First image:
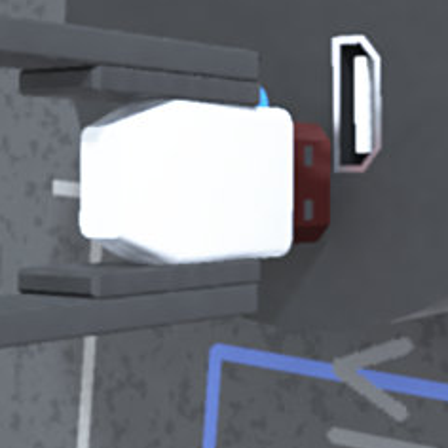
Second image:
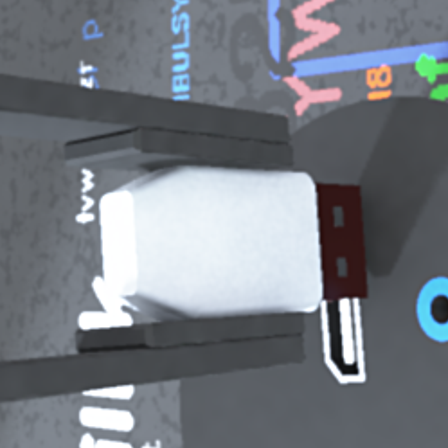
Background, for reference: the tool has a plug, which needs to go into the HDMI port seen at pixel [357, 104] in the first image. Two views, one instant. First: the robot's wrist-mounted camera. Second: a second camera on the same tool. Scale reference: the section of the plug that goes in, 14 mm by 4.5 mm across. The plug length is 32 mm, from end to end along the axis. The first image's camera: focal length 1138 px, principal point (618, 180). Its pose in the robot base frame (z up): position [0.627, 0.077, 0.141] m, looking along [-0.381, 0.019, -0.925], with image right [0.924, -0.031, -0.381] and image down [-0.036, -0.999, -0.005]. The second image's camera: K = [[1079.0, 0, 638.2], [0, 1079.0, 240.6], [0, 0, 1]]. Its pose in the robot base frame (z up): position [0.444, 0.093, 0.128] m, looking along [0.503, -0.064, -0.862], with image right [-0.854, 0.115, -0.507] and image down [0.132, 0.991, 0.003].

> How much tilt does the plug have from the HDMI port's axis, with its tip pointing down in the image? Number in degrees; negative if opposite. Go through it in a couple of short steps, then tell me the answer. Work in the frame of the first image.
Tip at (315, 182)
30 mm back along its center line: (115, 181)
If it were straight, that would be at (115, 181)
The difference has a component of 0.0 px down in the image
At about 10.63 px/mm, that's 0.0 / 10.63 = 0.0 mm
Its back end leans asin(0.0 / 30) = 0° that way
Answer: 0
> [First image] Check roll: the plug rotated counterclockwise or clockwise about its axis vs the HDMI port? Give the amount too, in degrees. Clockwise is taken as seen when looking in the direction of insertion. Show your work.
Across its tip, its midline runs from (315, 242) to (316, 123)
Matched to the HDMI port, that would run from (316, 242) to (315, 123)
So it's rolled about 1° clockwise
Answer: Clockwise, 1°
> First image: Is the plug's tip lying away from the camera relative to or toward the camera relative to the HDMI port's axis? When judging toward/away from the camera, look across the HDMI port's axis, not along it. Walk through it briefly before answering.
The first image: tip at (315, 182), HDMI port at (357, 104)
The second image: tip at (352, 243), HDMI port at (341, 319)
Let g be the gap along the axis, d the offset away from the first image's camera, and s the offset downward in the first image
s ≈ 9.6 mm
In the first image it looks 3.8 mm out along the axis: 0.58 g + 0.81 d - 0.05 s = 3.8
In the second image it looks -2.1 mm out along the axis: 0.72 g - 0.69 d - 0.04 s = -2.1
Solving: g = 1.6 mm, d = 4.1 mm
Answer: Away
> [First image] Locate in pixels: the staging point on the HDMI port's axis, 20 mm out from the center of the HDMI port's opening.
(240, 90)
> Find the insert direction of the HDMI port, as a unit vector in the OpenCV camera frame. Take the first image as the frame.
[0.38, 0.01, 0.92]
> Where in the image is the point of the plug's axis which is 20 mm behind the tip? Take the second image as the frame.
(217, 244)
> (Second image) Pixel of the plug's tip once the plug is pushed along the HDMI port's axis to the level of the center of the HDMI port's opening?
(362, 243)
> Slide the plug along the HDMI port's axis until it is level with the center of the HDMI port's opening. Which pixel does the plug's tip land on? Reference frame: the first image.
(324, 182)
